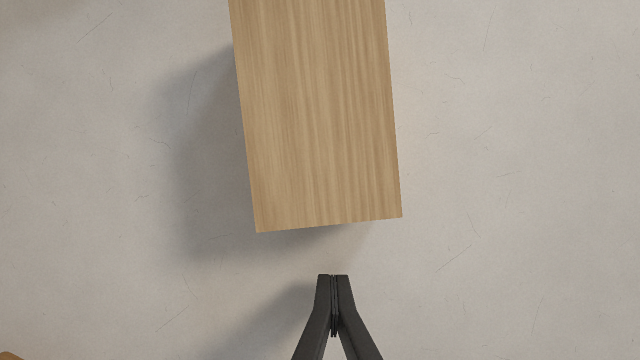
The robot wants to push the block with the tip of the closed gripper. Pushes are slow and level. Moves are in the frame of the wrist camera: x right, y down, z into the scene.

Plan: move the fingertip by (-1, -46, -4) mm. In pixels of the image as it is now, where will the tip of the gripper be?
(330, 193)

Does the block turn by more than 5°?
No

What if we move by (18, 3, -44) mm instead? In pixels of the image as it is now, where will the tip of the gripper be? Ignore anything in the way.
(387, 335)

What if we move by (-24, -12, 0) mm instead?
(284, 260)

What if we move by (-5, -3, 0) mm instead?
(323, 278)

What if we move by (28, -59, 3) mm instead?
(386, 166)

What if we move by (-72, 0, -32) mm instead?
(154, 312)
